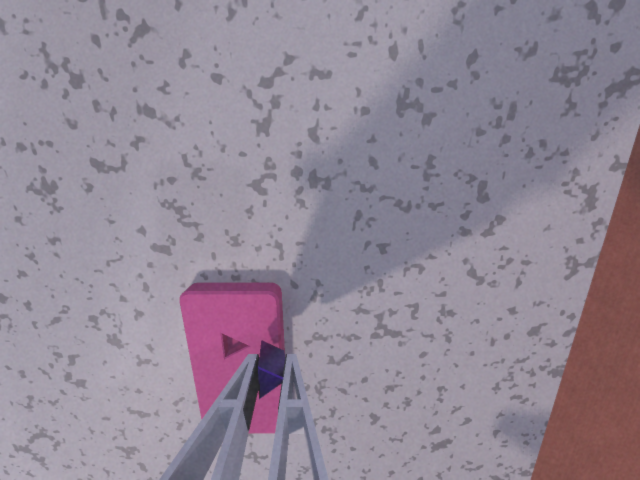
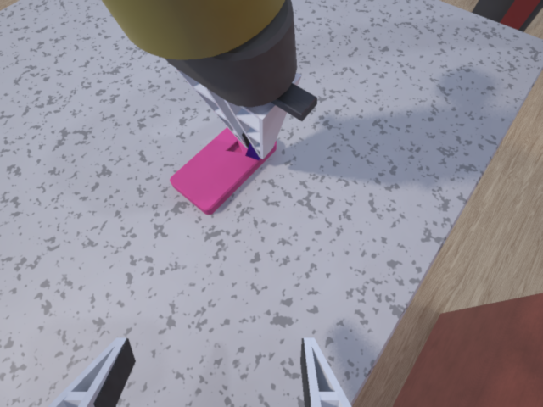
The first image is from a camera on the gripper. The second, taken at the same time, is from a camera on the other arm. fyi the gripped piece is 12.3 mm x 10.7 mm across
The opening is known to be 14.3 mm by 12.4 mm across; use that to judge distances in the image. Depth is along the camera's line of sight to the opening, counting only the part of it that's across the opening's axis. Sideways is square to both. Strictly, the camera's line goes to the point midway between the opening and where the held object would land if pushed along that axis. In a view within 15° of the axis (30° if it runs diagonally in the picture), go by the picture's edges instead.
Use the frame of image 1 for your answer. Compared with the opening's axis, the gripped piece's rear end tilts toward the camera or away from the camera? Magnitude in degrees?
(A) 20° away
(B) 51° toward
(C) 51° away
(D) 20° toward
D

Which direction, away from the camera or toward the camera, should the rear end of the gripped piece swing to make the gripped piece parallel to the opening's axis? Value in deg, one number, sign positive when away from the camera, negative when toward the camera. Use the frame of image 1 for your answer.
20

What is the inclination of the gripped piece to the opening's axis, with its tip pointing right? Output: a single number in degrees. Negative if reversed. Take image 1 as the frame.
-3

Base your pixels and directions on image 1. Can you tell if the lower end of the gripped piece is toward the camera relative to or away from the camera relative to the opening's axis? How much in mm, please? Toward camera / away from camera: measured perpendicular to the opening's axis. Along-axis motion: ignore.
8 mm toward

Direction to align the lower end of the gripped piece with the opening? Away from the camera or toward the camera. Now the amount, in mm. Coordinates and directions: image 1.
8 mm away

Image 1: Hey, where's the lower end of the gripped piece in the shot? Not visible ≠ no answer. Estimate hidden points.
(269, 351)

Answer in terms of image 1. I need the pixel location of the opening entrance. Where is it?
(231, 346)

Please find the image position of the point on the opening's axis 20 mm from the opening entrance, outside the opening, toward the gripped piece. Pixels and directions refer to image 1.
(215, 379)

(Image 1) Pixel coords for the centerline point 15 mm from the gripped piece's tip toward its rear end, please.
(268, 366)

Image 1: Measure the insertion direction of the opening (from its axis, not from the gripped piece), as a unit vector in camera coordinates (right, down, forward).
[0.00, -0.29, 0.96]

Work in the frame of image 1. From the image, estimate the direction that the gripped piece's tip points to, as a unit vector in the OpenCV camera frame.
[-0.18, 0.02, 0.98]

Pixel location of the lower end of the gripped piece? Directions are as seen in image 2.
(252, 155)

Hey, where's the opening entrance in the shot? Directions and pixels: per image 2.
(235, 147)

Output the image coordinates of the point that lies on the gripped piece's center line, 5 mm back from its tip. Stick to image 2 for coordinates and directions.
(254, 151)

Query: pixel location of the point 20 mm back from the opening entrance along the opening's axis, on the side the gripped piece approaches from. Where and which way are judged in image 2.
(232, 132)

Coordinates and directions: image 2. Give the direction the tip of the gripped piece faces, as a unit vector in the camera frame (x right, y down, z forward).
[-0.32, 0.51, 0.80]

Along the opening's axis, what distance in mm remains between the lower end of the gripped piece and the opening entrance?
5 mm

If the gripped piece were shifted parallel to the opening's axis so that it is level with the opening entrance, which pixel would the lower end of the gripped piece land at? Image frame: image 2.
(253, 158)

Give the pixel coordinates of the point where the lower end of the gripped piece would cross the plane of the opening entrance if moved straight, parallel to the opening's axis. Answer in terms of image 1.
(271, 344)
